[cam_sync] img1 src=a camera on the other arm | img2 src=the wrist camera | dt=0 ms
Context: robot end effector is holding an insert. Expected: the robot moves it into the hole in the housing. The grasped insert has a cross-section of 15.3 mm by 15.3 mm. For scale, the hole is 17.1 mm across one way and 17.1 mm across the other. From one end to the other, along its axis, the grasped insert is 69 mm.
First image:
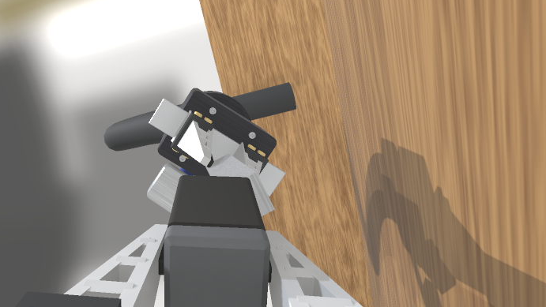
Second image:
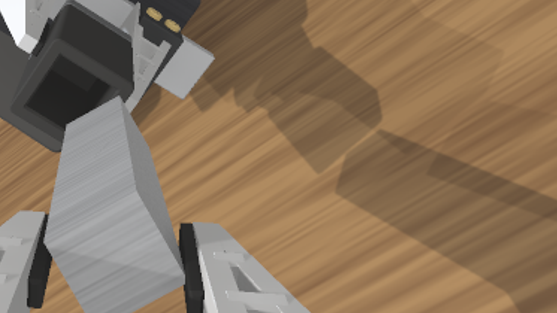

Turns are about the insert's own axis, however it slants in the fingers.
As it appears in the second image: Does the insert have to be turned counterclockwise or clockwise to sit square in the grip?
Clockwise
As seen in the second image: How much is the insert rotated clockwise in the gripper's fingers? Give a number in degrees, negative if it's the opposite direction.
-31.9
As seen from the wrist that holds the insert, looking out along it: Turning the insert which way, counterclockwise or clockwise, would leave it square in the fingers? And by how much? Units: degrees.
31.9° clockwise
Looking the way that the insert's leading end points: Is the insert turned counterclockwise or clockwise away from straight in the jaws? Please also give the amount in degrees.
31.9° counterclockwise
